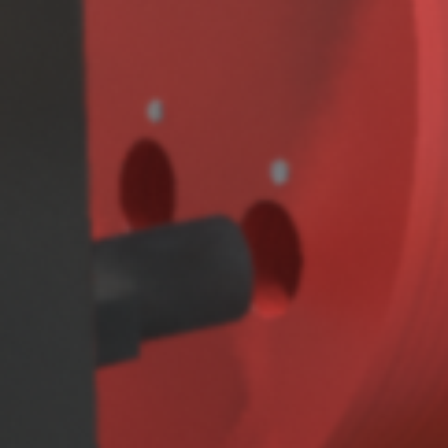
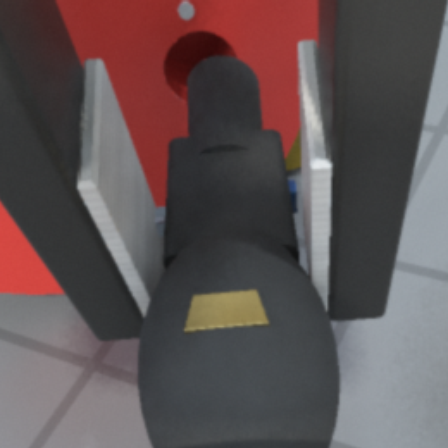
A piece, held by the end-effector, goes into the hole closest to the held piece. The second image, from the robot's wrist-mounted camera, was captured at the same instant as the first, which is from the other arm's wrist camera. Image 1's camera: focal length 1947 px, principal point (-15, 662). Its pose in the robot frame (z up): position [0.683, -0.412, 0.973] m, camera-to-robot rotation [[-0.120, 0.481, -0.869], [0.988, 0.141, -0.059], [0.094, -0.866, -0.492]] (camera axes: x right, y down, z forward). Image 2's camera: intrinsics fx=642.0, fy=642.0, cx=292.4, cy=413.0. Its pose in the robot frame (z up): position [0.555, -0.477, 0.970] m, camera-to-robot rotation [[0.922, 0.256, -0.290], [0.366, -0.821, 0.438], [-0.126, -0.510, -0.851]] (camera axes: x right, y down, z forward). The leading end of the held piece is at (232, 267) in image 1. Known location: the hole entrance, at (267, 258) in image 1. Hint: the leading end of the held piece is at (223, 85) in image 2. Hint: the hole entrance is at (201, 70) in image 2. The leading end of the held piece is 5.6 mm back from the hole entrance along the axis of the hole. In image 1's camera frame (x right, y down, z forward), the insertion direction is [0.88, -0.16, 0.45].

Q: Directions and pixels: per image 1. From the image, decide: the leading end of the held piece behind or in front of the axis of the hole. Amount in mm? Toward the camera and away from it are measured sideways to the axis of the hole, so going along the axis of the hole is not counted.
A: in front, 2.2 mm
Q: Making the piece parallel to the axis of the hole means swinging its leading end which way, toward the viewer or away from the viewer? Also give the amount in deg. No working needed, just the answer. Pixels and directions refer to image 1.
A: away, 14 deg
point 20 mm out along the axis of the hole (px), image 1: (84, 273)
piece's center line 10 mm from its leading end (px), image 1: (130, 288)
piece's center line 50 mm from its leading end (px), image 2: (242, 427)
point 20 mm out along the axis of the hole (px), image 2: (226, 155)
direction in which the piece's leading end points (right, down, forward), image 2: [-0.08, -0.93, 0.35]
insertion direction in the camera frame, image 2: [-0.23, -0.82, 0.53]
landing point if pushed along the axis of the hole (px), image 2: (216, 63)
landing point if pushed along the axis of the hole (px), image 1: (281, 262)
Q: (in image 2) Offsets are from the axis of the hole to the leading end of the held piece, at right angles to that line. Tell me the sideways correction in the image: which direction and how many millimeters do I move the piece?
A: Left, 2.3 mm
